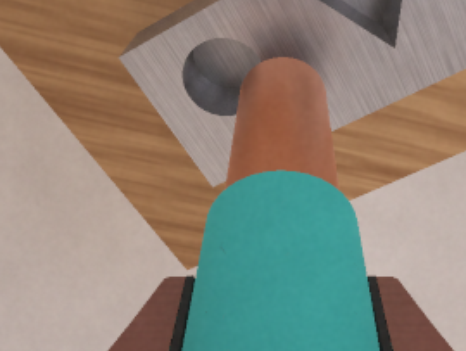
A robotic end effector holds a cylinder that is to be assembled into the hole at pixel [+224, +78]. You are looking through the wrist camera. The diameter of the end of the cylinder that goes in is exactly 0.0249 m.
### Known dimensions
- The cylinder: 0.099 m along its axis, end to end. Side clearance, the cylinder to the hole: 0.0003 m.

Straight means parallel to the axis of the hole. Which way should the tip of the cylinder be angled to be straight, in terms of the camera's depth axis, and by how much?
Away from the camera, 4°

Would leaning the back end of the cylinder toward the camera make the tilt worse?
No

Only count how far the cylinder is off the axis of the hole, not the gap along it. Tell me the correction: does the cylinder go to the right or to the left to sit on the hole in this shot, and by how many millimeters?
To the left, 18.0 millimeters

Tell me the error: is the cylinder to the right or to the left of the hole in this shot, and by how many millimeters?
To the right, 18.0 millimeters

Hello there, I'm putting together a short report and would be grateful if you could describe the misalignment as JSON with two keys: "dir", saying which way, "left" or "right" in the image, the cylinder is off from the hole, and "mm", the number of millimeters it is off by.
{"dir": "right", "mm": 18.0}
